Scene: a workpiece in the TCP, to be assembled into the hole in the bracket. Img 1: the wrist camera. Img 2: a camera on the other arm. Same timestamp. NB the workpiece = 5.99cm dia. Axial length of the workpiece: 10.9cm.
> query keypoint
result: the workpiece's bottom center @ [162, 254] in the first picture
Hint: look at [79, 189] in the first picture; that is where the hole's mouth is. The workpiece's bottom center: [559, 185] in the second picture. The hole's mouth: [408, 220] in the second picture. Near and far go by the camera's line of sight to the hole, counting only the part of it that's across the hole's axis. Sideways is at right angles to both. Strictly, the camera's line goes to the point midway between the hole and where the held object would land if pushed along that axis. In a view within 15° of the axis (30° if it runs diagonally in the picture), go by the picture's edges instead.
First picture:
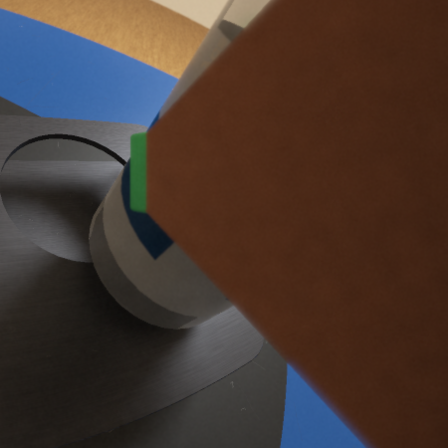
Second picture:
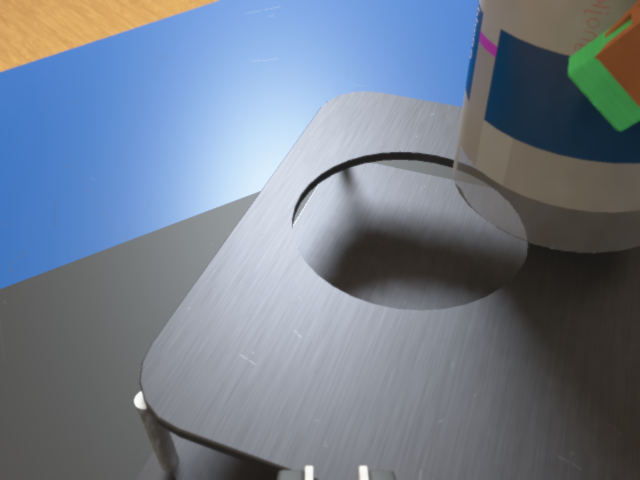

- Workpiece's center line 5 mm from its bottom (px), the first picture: [168, 248]
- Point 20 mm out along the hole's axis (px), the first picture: [95, 157]
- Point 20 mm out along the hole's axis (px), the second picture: [415, 163]
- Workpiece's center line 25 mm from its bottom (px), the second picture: [582, 107]
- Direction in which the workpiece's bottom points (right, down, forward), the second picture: [0.01, 0.75, 0.66]
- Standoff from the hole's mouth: 8 mm
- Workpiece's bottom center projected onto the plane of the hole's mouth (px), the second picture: [552, 206]
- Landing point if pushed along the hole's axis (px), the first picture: [152, 263]

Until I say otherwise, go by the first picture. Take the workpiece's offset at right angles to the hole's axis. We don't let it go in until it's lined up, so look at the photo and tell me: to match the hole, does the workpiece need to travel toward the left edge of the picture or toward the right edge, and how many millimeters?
Toward the left edge, 42 mm

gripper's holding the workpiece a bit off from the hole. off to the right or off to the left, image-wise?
to the right

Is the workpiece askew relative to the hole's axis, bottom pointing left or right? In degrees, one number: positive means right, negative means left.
-1

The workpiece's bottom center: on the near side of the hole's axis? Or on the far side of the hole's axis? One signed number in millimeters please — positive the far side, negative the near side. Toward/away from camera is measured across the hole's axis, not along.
-9

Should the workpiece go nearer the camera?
No

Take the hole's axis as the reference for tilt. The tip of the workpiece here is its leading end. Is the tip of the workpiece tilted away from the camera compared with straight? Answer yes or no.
no

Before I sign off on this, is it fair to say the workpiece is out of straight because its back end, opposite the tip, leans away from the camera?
Yes
